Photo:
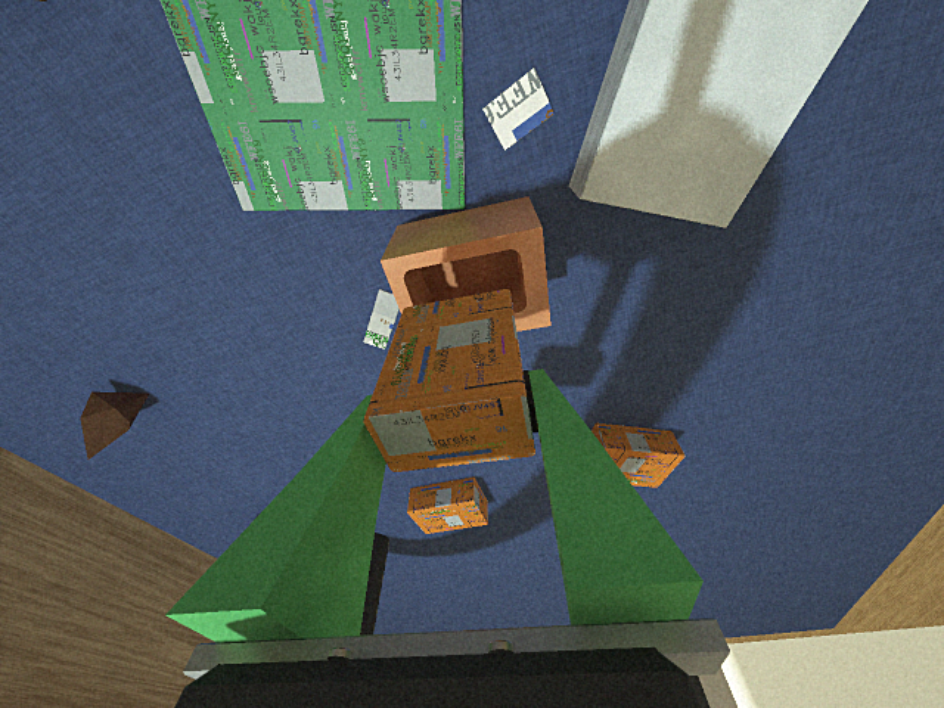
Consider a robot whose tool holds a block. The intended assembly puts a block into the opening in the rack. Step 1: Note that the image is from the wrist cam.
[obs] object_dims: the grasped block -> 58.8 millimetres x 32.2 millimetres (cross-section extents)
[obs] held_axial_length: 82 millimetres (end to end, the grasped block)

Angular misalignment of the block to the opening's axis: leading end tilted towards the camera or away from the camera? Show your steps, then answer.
Leading end at (461, 323)
50 mm back along its center line: (456, 381)
If it were straight, that would be at (459, 385)
The difference has a component of 3.6 px towards the camera
At about 1.65 px/mm, that's 3.6 / 1.65 = 2.2 mm
Its back end leans asin(2.2 / 50) = 3° that way, so its leading end points away from the camera
Final answer: away
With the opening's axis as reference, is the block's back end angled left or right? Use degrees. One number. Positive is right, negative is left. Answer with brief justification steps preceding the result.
Leading end at (461, 323)
50 mm back along its center line: (456, 381)
If it were straight, that would be at (459, 385)
The difference has a component of 2.4 px left
At about 2.25 px/mm, that's 2.4 / 2.25 = 1.1 mm
Its back end leans asin(1.1 / 50) = 1° that way, so its leading end points right
Final answer: -1
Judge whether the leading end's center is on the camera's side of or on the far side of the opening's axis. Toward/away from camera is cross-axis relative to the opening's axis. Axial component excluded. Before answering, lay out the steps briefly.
Leading end at (461, 323), opening at (466, 291)
Gap along the axis ≈ 18.7 mm
Pushed straight in, it lands at (462, 306)
Its miss has a component of 14.7 px away from the camera
Scale that way ≈ 1.5 px/mm
Offset = 14.7 / 1.5 = 9.8 mm
Final answer: far side
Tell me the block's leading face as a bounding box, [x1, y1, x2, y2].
[402, 287, 518, 355]
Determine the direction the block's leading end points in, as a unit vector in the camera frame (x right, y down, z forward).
[0.02, -0.59, 0.81]
